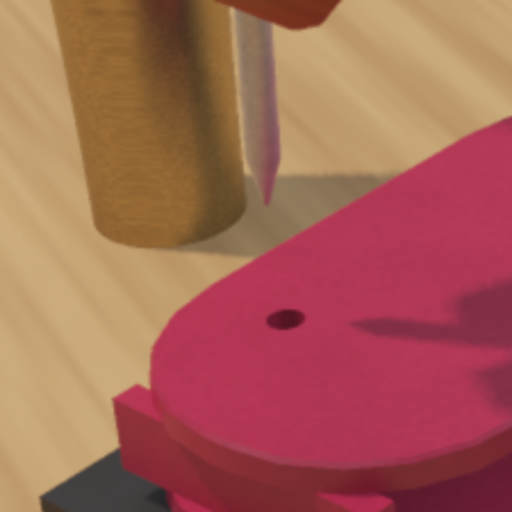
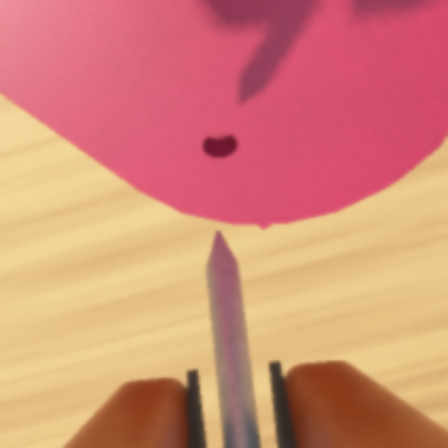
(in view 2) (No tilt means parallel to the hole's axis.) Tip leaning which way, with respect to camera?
Away from the camera.
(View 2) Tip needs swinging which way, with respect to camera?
Toward the camera.
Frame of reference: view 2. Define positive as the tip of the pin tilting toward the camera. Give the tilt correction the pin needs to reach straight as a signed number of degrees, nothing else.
2
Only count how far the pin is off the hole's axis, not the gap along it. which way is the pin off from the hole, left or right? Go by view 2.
left
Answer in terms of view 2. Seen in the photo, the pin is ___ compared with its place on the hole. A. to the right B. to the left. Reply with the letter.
B
